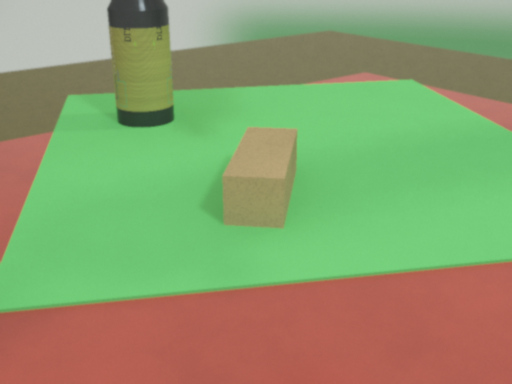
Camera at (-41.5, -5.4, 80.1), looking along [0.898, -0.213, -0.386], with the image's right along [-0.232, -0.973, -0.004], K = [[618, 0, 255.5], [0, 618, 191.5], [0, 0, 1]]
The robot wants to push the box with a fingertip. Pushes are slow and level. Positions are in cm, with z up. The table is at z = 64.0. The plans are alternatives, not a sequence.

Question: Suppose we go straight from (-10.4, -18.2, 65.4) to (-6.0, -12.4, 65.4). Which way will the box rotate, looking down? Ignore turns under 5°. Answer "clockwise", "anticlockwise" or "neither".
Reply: clockwise

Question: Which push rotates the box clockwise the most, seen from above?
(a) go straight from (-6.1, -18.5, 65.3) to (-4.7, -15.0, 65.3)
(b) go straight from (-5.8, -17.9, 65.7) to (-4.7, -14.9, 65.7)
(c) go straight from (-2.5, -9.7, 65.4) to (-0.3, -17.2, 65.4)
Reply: (c)

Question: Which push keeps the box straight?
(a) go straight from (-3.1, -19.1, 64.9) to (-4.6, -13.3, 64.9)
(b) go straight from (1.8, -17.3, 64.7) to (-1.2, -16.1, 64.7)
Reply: (b)

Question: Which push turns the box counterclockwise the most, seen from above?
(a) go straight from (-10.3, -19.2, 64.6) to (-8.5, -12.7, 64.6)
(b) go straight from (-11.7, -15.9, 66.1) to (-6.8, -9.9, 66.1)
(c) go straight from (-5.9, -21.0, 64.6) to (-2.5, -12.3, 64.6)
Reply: (c)
